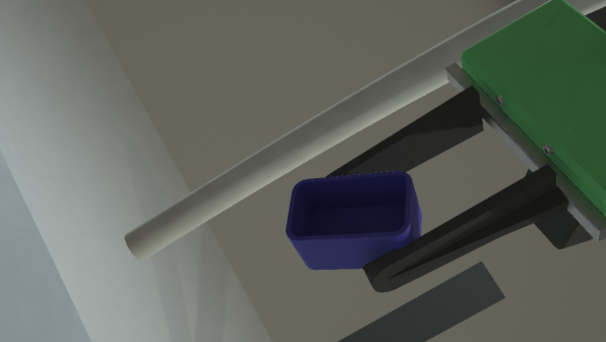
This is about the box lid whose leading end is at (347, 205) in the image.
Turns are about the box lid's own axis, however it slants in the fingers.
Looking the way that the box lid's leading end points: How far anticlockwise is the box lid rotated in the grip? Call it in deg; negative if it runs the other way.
31.1
